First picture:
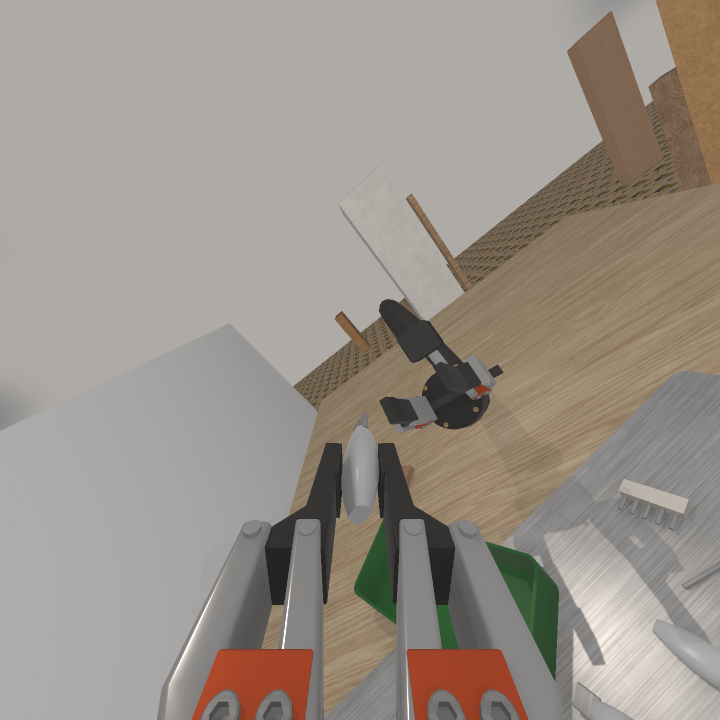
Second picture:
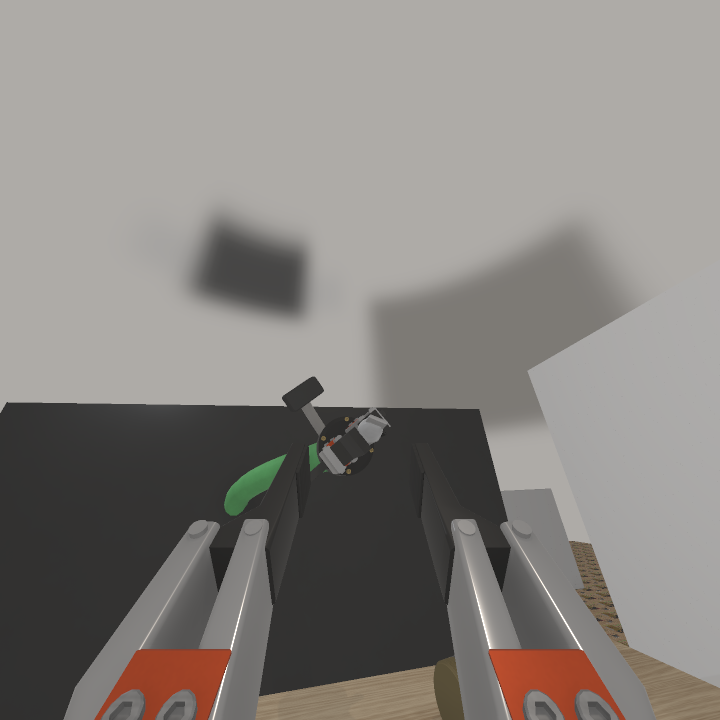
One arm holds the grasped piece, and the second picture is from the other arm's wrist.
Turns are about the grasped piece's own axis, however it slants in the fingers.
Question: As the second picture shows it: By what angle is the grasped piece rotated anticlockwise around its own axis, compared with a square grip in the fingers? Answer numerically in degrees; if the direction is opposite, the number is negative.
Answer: 28

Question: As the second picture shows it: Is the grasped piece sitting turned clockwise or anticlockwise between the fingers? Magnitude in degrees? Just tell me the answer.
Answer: 28° anticlockwise

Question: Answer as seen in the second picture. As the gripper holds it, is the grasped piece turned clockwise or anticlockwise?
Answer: Anticlockwise

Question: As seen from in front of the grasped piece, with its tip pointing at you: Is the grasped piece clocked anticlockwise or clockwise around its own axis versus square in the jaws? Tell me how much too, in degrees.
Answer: 28° anticlockwise
